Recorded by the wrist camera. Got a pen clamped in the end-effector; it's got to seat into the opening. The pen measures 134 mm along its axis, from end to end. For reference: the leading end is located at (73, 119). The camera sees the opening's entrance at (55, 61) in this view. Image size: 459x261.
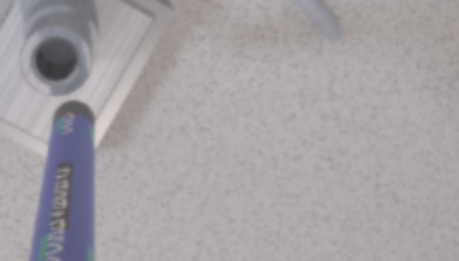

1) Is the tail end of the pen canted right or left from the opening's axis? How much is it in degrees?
0 degrees
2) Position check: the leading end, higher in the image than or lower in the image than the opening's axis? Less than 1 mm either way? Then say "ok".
lower
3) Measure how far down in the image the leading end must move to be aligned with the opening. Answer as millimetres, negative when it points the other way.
-13.3
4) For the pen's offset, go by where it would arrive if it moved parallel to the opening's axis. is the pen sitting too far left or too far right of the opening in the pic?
too far right
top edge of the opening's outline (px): (55, 41)
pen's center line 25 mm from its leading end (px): (71, 149)
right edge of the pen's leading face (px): (91, 119)
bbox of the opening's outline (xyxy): [35, 41, 76, 81]
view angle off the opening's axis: 13 degrees
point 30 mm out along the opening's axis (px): (50, 89)
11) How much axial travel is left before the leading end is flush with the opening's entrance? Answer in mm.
Can't tell exactly when looking along the axis: roughly 0 to 20 mm. A look from the side would settle it.
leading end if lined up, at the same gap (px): (54, 69)
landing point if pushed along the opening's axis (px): (74, 109)
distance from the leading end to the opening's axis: 14.3 mm
